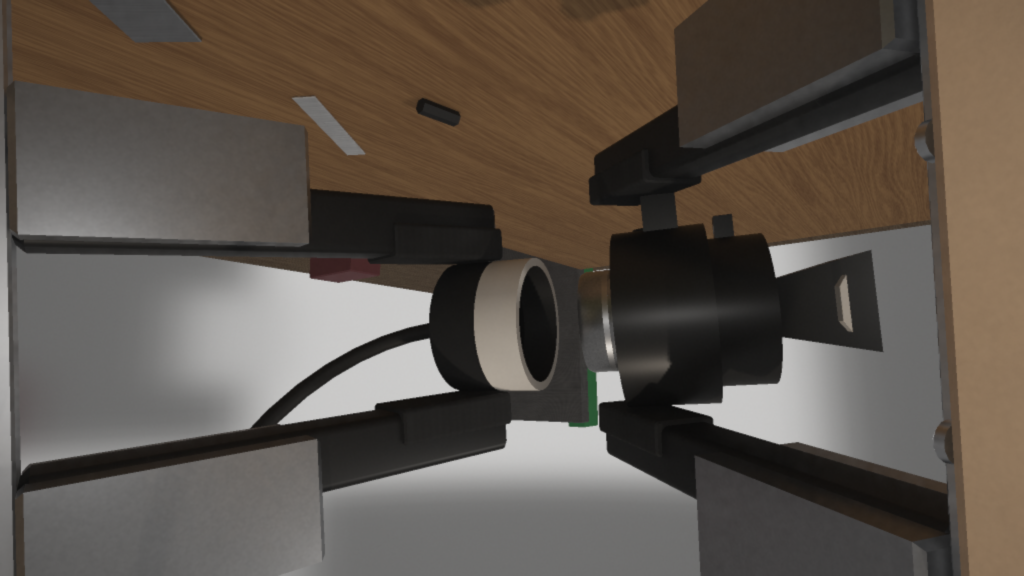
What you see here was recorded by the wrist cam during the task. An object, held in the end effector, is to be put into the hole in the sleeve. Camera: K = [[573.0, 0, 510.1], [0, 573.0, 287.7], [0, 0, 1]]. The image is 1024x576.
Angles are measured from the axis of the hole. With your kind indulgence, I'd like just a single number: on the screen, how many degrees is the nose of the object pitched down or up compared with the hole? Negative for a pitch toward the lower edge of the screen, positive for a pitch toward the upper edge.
-2°
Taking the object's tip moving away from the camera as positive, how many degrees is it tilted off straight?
-5°
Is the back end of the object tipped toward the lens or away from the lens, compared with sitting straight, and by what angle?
Away from the lens, 5°
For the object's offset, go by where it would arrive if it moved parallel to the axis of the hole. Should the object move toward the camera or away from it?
toward
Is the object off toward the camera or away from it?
away
